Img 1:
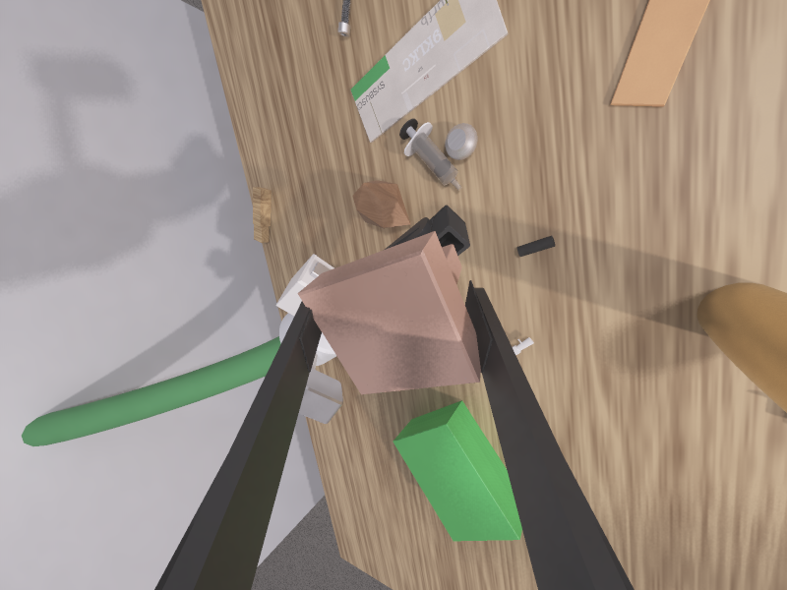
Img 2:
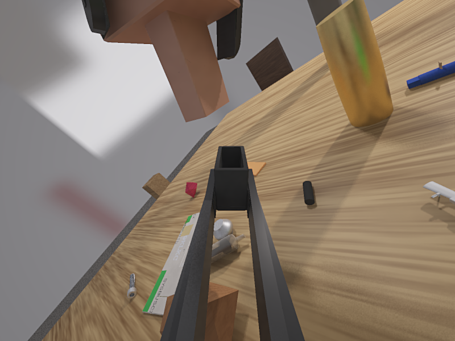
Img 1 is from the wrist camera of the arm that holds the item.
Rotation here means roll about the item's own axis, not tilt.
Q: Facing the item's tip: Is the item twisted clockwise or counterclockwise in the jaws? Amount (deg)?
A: 26° clockwise
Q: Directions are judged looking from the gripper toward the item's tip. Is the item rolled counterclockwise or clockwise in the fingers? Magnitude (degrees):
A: 26° counterclockwise
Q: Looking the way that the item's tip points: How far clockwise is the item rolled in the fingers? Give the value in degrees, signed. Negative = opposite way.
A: -26
